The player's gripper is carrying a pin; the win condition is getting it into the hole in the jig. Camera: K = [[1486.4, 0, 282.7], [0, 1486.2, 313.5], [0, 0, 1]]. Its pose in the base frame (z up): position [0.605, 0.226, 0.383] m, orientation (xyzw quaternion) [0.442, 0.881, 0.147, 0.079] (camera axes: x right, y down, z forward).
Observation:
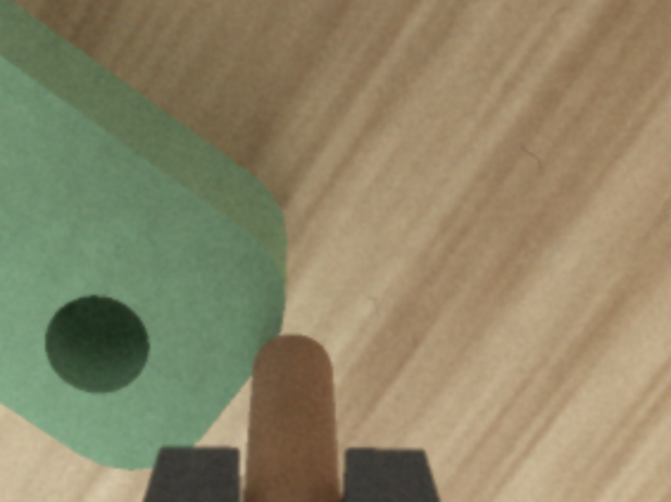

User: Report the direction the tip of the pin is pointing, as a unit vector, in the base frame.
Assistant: [0.00, 0.00, -1.00]

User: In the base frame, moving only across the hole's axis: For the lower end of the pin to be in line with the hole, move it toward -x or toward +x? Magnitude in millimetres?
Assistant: 10 mm +x

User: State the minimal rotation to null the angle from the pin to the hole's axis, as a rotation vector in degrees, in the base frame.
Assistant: [0, 0, 0]
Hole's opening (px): (97, 345)
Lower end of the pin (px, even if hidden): (292, 369)
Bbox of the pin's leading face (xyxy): [258, 336, 327, 401]
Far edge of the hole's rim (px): (89, 392)
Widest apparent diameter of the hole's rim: 105 px
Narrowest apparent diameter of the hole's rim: 97 px
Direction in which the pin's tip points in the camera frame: [0.01, -0.33, 0.94]
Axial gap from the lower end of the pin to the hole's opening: 1 mm
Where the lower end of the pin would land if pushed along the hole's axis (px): (292, 365)
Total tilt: 0°
